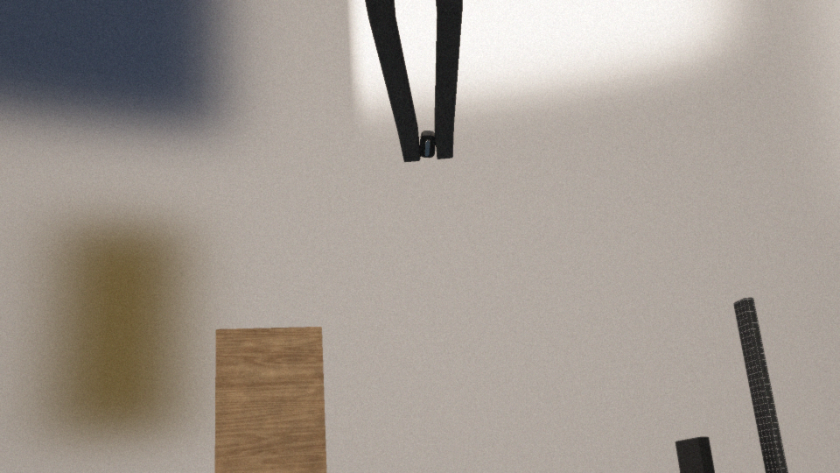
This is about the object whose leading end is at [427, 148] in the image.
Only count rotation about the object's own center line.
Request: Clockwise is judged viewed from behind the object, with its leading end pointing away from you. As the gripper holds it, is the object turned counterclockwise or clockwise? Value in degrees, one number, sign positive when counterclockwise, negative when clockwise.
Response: 9
